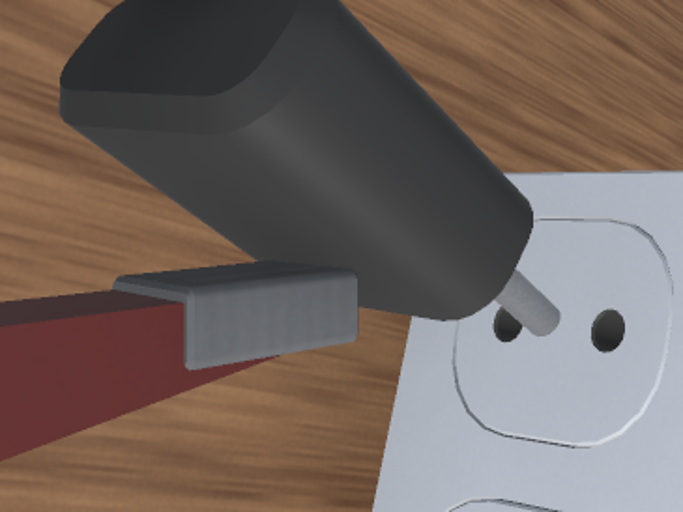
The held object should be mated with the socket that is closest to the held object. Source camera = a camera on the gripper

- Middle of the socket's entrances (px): (556, 326)
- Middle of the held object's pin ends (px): (490, 313)
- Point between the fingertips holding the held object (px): (317, 132)
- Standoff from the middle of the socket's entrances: 15.7 mm
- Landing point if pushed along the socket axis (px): (567, 329)

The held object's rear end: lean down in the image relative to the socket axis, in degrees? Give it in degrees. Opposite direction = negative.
-20

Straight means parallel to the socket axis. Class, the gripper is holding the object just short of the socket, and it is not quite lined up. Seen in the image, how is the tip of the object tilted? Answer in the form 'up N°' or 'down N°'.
down 20°

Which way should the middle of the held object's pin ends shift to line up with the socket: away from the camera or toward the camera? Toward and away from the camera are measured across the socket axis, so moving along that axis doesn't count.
Away

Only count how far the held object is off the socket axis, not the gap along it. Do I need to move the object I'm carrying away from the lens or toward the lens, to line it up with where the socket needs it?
I need to move it away from the lens.

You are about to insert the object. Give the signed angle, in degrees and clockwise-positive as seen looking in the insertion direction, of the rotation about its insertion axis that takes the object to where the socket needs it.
-2°

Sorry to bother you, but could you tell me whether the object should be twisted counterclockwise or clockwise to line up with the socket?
Counterclockwise

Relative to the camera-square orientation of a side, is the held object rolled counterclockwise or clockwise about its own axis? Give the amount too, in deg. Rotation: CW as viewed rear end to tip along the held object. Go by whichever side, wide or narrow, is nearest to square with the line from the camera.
23° counterclockwise

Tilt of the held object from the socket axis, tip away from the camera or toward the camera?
Away

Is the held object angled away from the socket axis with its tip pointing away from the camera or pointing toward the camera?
Away
